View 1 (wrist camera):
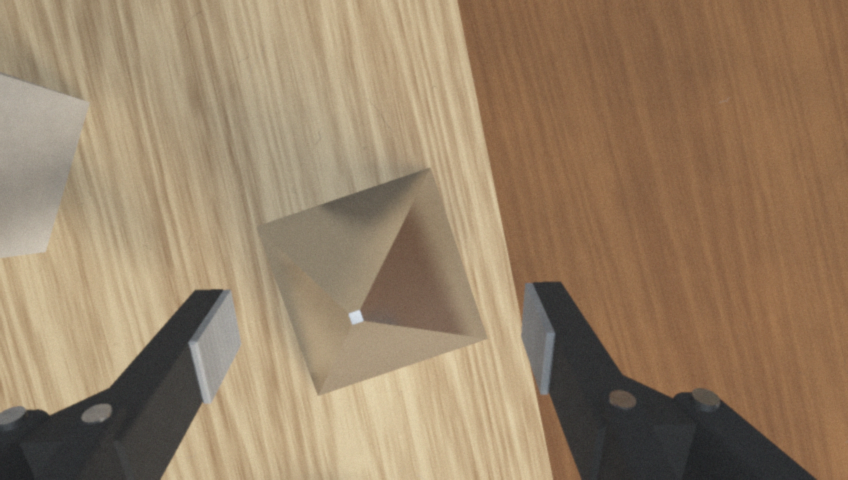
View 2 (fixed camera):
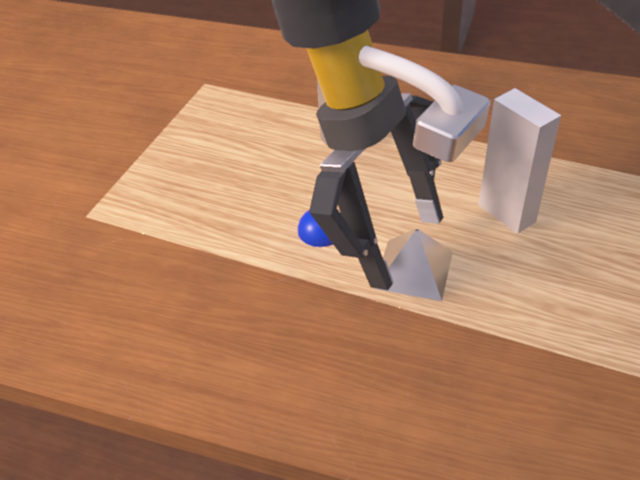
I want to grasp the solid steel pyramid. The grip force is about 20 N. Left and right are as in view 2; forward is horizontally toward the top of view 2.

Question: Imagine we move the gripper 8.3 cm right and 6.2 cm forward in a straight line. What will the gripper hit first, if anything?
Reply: The solid steel pyramid
